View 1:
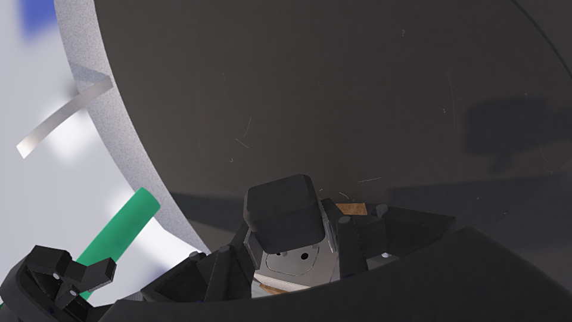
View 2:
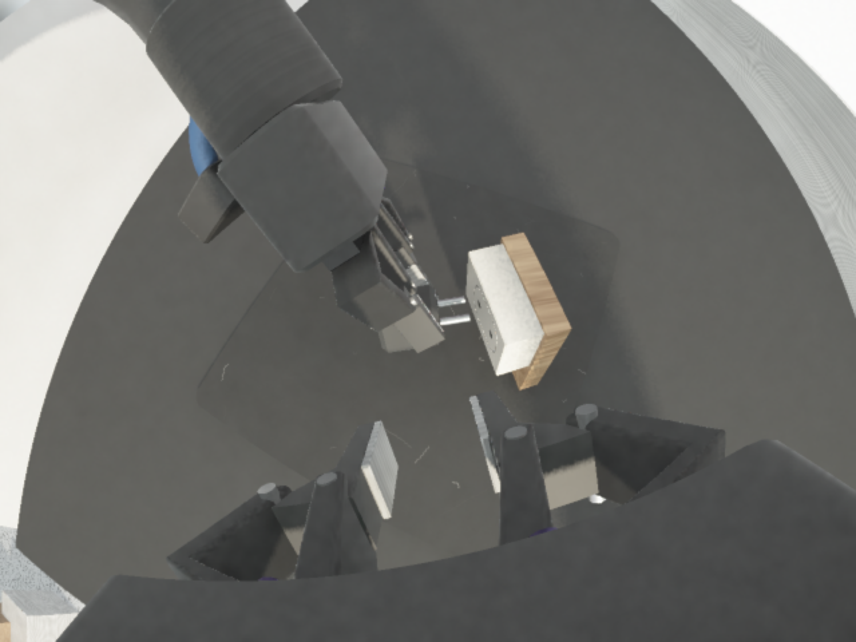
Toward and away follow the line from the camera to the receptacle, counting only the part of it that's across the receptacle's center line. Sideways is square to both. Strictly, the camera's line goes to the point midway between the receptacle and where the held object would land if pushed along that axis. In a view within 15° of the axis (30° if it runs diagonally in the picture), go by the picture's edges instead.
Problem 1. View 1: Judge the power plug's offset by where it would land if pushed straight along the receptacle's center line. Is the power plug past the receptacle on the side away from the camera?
No
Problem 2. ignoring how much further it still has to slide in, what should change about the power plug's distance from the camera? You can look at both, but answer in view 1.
make it farther
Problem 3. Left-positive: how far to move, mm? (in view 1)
5.7 mm
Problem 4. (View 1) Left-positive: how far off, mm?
-5.7 mm
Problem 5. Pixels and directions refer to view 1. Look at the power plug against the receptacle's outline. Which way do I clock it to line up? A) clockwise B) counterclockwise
A
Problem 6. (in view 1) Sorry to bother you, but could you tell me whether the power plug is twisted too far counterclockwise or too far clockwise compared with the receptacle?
Counterclockwise
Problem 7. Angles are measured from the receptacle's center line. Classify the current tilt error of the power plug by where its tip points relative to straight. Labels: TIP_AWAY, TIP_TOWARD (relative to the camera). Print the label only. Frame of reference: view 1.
TIP_AWAY
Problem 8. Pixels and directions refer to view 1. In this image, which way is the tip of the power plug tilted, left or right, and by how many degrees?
Left, 7 degrees
